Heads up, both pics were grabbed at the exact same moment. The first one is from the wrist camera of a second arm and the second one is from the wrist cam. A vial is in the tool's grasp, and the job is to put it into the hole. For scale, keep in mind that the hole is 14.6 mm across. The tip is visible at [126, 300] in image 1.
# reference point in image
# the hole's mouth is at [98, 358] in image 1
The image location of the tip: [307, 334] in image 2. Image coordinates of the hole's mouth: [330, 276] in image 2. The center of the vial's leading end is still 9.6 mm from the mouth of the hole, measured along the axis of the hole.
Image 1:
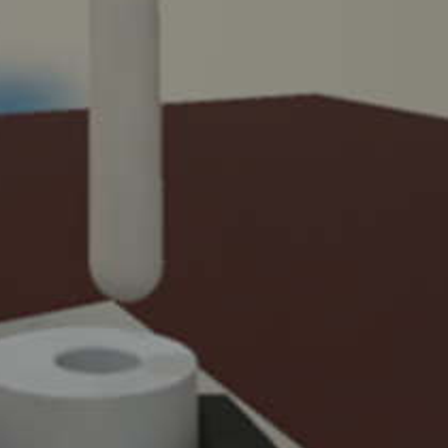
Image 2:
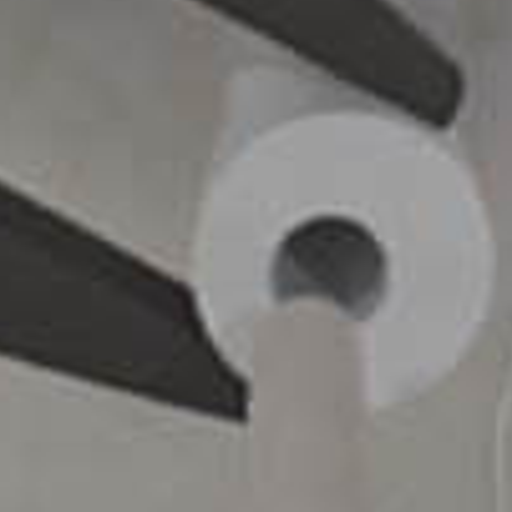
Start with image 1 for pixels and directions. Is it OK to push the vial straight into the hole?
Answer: Not yet. Move the vial 4.8 mm left. Then slide it straight in.

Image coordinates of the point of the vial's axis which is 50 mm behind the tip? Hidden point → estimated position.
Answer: [124, 7]

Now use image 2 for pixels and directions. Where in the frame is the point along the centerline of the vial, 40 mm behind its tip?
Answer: [309, 479]

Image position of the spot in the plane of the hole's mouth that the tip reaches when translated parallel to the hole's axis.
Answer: [306, 307]

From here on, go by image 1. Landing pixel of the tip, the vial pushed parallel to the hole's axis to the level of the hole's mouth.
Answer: [126, 360]
